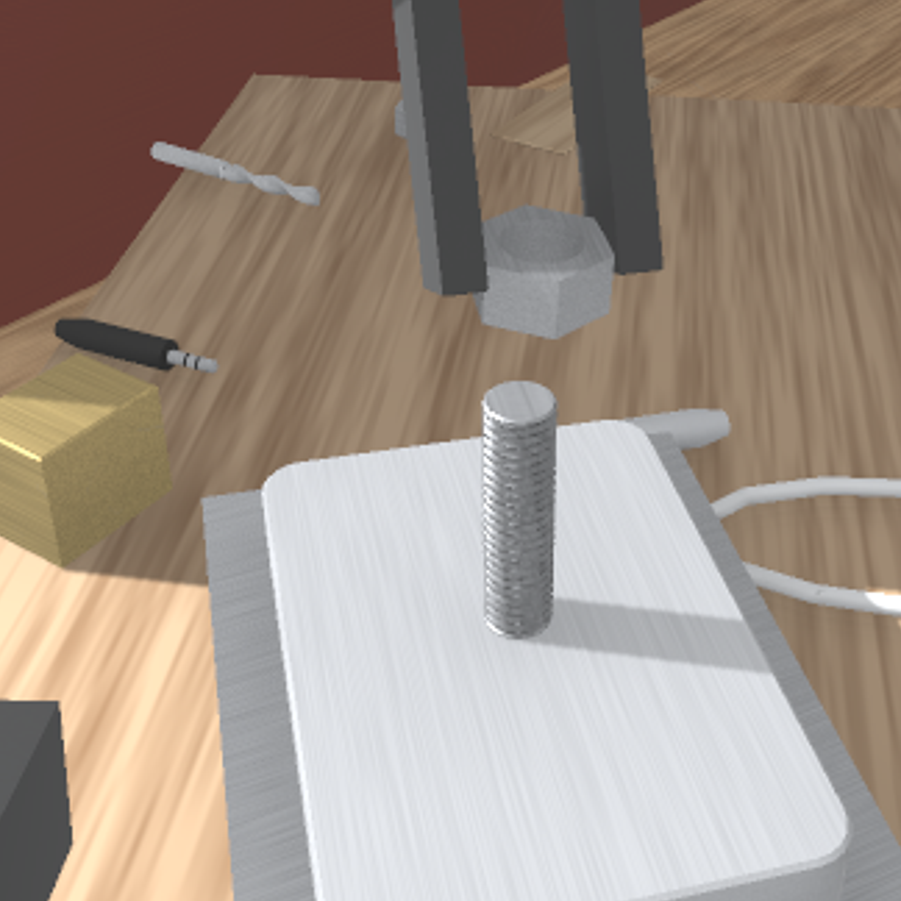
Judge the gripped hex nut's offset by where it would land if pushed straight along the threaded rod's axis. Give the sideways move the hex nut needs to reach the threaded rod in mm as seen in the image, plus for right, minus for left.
-2.6 mm
